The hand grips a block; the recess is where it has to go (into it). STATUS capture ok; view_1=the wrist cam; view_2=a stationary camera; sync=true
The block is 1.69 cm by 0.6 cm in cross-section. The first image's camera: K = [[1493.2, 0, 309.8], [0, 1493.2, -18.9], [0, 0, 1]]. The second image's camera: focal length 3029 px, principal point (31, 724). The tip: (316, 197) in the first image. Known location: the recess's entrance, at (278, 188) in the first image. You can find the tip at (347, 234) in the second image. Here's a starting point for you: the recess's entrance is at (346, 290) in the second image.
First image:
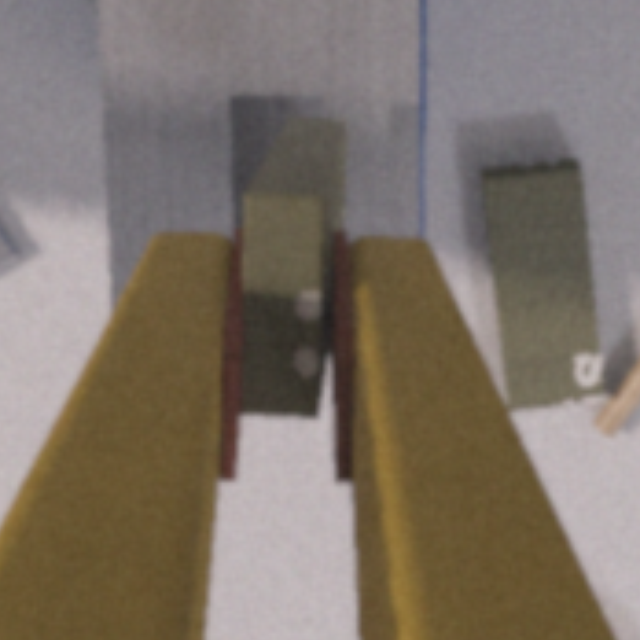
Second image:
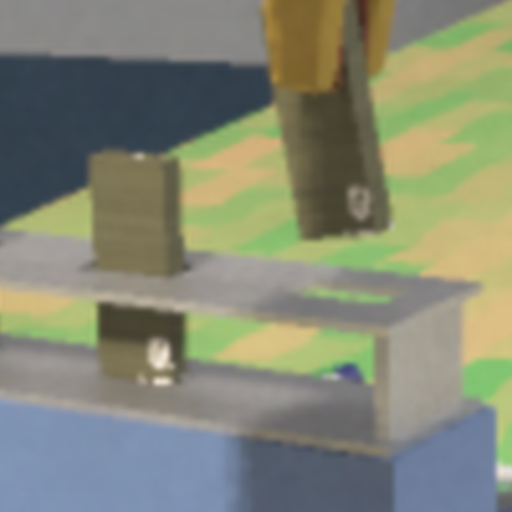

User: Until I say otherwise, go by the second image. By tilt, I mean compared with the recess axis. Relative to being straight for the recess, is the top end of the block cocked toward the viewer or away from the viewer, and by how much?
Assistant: Away from the viewer, 3°
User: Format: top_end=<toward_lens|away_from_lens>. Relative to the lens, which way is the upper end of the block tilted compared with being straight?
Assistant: top_end=away_from_lens
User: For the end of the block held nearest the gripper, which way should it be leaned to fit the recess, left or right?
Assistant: right
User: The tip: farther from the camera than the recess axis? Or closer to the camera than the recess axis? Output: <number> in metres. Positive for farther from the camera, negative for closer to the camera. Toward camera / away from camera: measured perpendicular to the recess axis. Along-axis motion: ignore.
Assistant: 0.0049
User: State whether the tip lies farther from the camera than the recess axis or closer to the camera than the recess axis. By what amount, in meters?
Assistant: Farther, 0.0049 m
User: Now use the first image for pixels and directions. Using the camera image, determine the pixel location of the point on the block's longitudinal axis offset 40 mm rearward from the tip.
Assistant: (285, 295)
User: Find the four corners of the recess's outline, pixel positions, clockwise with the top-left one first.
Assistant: (228, 95), (324, 94), (326, 278), (233, 279)
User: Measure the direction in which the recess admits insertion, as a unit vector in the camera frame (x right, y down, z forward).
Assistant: [0.02, -0.20, 0.98]
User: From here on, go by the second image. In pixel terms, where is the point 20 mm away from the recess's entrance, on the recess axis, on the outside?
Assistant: (344, 183)
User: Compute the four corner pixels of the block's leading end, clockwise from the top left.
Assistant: (300, 241), (318, 232), (394, 227), (376, 236)
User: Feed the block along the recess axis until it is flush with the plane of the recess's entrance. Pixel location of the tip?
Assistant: (347, 284)
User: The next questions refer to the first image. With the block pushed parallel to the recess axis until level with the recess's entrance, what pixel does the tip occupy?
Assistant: (318, 168)
